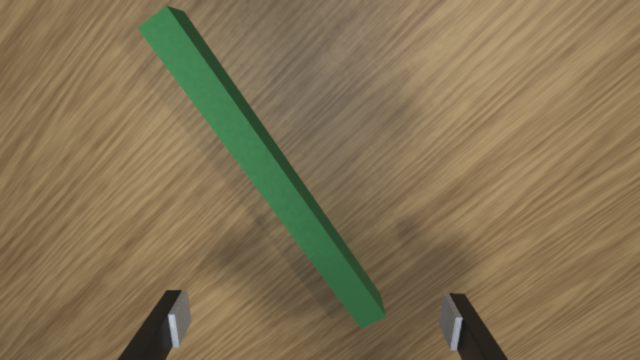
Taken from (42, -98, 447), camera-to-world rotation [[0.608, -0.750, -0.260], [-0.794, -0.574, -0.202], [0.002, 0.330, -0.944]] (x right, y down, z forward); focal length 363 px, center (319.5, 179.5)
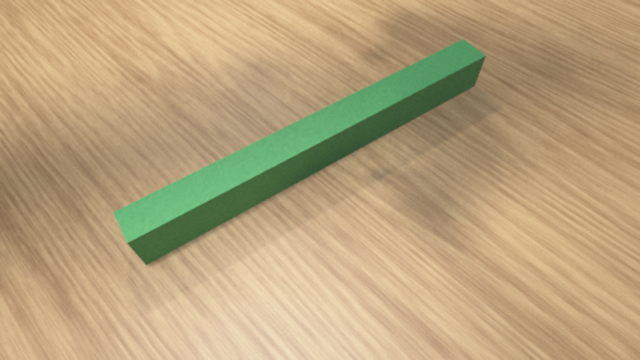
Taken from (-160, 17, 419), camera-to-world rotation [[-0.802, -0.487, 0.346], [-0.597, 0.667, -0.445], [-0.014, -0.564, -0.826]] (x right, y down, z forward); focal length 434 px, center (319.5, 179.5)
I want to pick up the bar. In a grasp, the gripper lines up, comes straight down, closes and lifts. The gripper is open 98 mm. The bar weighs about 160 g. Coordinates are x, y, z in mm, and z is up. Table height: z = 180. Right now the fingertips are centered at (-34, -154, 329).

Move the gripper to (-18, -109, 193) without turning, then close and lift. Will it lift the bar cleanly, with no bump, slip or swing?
No.

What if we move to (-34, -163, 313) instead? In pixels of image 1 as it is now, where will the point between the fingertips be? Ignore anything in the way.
(331, 294)

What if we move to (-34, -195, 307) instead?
(385, 320)

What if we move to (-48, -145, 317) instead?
(278, 299)

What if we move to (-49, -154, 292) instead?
(297, 278)

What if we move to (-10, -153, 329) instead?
(352, 264)

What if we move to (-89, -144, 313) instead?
(227, 350)

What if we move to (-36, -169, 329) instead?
(342, 331)
